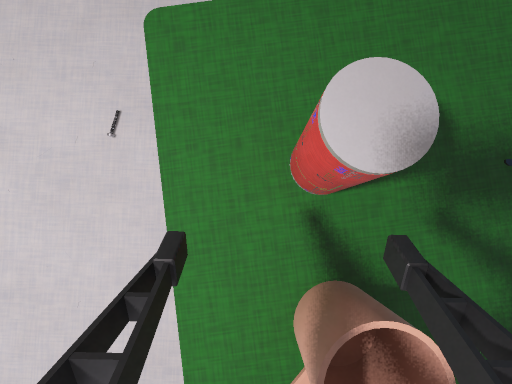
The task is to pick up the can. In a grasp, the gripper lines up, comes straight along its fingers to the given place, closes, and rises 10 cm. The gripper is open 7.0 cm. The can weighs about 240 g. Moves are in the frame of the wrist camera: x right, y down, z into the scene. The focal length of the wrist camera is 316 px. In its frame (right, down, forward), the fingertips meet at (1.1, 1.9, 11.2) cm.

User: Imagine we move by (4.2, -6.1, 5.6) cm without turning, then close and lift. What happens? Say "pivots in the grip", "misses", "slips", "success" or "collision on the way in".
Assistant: success

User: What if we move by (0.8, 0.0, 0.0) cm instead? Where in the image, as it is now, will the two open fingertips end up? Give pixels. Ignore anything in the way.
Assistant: (209, 243) and (407, 246)

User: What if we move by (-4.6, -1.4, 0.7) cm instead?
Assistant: (67, 202) and (253, 205)
